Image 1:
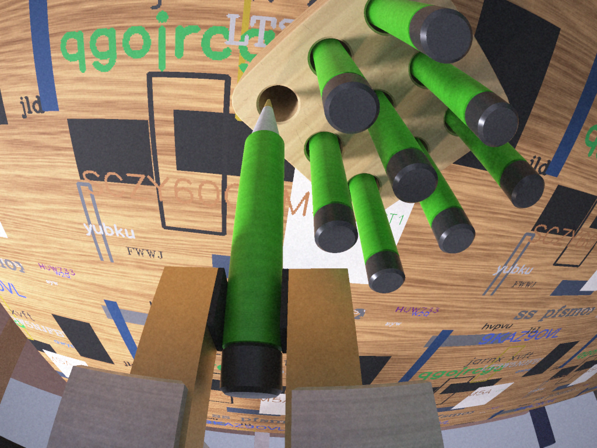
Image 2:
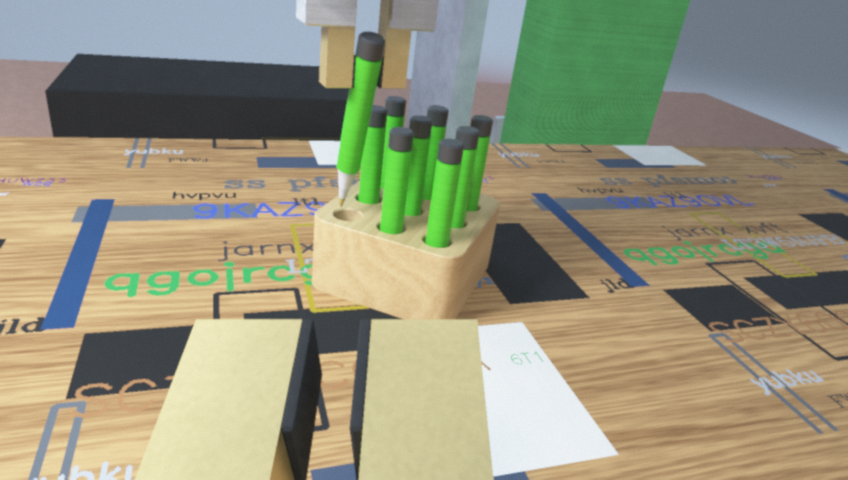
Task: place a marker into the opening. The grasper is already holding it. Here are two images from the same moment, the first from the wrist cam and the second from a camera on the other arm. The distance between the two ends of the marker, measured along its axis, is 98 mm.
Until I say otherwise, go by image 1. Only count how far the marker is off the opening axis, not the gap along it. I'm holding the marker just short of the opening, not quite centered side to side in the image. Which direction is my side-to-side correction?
Rightward.
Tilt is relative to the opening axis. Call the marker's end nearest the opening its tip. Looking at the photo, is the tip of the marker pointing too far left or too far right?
It's pointing too far left.
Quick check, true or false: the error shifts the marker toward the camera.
True
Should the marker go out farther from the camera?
Yes
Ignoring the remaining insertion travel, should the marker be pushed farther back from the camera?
Yes.
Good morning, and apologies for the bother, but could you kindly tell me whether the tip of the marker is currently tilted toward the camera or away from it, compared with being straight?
Toward
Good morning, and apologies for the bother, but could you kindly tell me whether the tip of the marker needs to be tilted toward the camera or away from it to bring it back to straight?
Away
